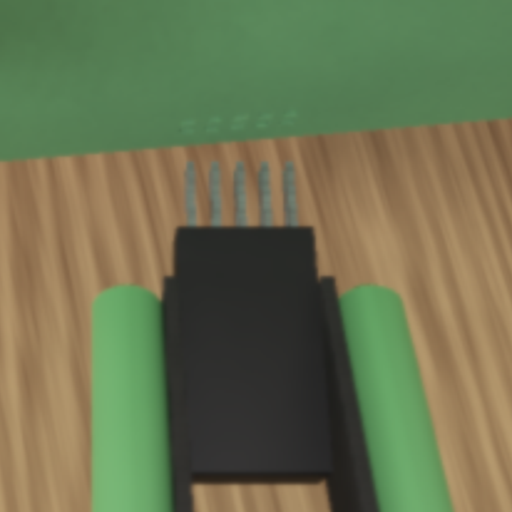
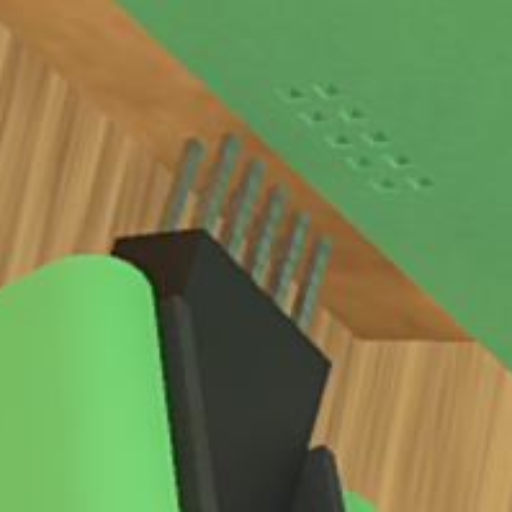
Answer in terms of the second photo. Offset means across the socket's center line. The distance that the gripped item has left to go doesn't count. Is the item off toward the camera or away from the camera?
away from the camera
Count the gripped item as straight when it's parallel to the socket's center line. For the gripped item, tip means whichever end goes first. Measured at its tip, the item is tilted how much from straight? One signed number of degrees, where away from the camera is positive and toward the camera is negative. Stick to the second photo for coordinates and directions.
+6.5°
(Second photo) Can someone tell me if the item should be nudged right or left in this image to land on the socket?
It should be nudged right.
